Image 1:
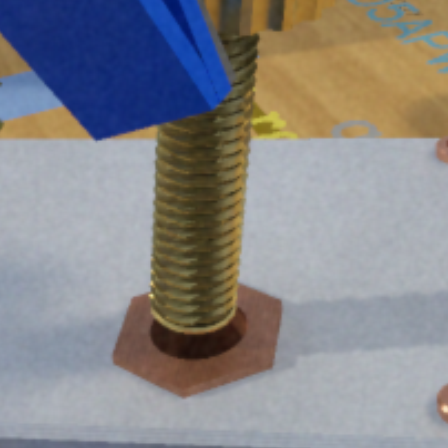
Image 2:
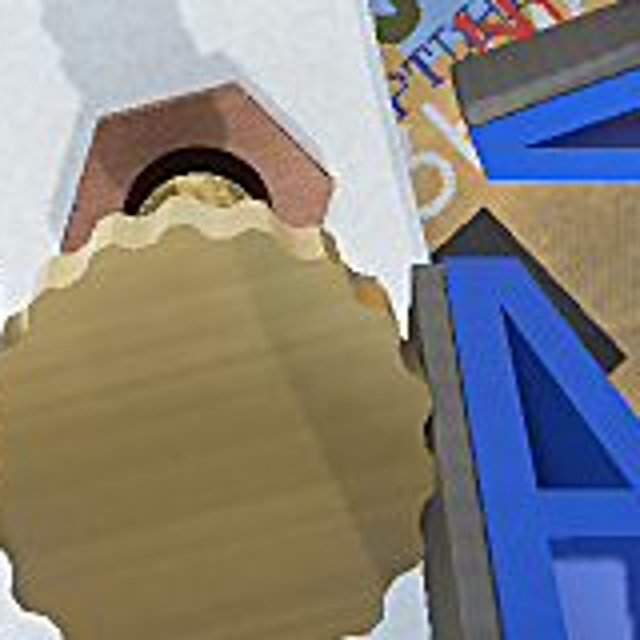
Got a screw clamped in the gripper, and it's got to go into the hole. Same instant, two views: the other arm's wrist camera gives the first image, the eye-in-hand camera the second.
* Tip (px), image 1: (192, 308)
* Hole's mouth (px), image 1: (198, 327)
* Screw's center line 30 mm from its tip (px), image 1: (207, 69)
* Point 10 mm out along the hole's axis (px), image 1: (189, 256)
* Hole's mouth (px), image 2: (197, 220)
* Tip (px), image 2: (200, 239)
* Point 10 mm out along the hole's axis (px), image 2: (207, 274)
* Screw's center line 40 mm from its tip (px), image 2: (204, 421)
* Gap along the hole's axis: 2.7 mm
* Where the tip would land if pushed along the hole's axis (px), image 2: (198, 225)
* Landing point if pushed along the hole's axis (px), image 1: (195, 326)
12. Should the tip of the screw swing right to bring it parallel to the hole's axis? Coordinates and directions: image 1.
Yes
